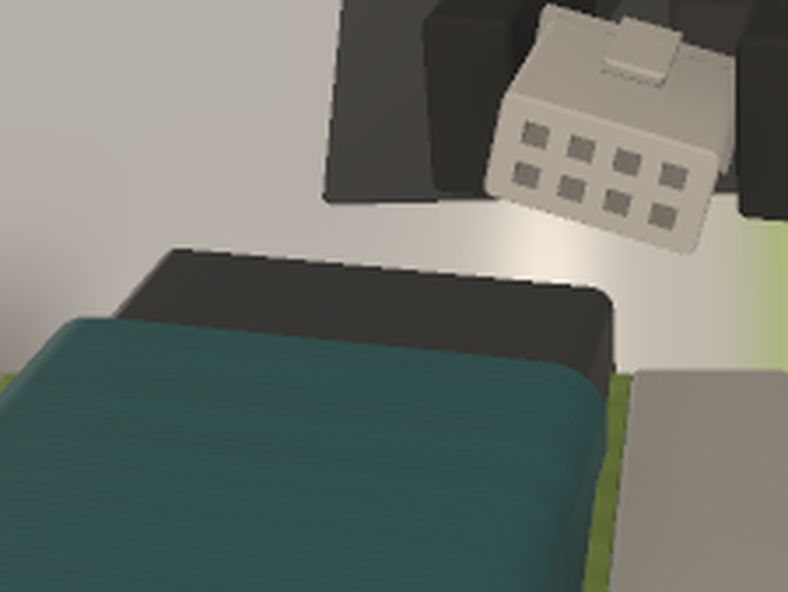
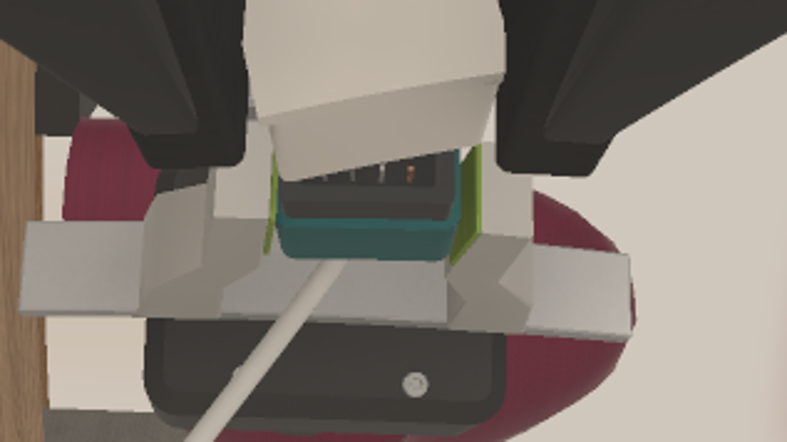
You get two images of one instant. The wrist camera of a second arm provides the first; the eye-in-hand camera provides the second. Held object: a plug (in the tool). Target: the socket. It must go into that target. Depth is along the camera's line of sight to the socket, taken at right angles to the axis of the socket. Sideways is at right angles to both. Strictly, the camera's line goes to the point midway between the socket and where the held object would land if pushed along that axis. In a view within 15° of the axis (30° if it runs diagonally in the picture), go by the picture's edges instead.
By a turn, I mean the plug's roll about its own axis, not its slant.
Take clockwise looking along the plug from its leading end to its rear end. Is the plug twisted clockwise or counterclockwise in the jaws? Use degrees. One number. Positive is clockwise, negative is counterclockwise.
14
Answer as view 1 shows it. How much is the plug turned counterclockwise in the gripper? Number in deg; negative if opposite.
-14
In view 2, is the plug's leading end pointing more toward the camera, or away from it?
Away
